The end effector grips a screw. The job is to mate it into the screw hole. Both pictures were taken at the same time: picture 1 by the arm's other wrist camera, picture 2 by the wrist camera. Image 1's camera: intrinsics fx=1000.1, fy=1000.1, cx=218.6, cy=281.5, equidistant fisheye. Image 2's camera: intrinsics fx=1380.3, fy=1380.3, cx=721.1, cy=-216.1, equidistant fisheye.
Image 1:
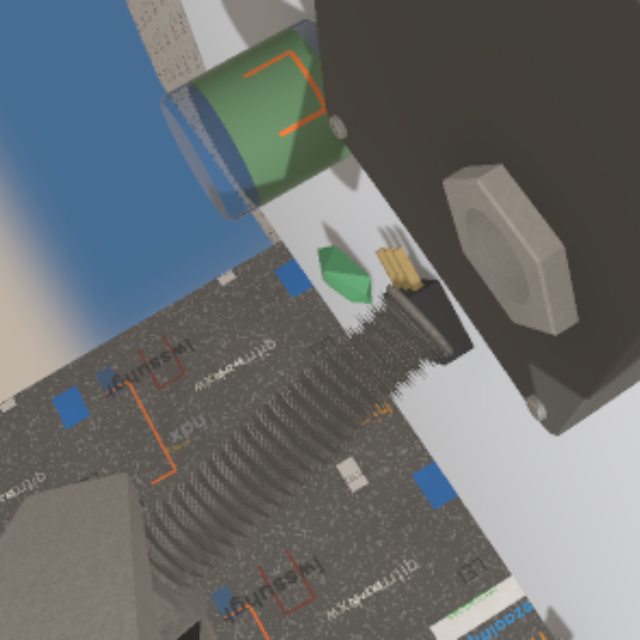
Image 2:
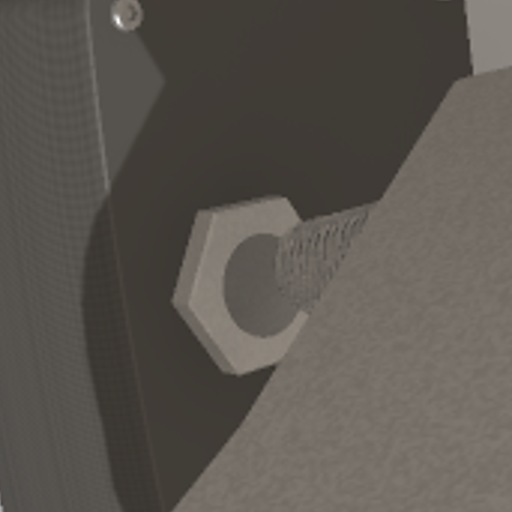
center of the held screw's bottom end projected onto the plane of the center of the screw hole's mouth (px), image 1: [497, 271]
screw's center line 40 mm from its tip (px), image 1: [185, 534]
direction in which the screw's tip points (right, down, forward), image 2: [-0.71, 0.37, 0.60]
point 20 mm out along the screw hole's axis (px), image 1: [357, 341]
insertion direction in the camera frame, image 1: [0.86, -0.50, 0.06]
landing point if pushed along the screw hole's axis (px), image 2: [256, 262]
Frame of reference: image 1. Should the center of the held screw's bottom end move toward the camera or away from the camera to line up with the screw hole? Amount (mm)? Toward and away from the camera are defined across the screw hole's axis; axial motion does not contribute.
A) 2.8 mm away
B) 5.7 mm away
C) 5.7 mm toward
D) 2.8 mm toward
D
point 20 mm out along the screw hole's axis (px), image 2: [372, 298]
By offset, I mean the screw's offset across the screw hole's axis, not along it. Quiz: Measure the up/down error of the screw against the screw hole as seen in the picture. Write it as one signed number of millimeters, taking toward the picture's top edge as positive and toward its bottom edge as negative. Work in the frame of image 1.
-1.5 mm
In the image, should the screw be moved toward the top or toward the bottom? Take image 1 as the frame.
Top
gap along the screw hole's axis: 11.2 mm
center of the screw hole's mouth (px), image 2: [264, 285]
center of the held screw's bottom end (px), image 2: [314, 269]
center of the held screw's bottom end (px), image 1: [422, 317]
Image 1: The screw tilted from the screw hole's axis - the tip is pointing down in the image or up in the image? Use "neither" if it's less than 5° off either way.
up
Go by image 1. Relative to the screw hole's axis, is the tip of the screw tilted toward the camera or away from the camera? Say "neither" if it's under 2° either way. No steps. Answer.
toward
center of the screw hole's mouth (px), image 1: [496, 256]
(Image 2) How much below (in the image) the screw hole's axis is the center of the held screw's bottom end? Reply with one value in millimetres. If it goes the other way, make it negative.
-2.8
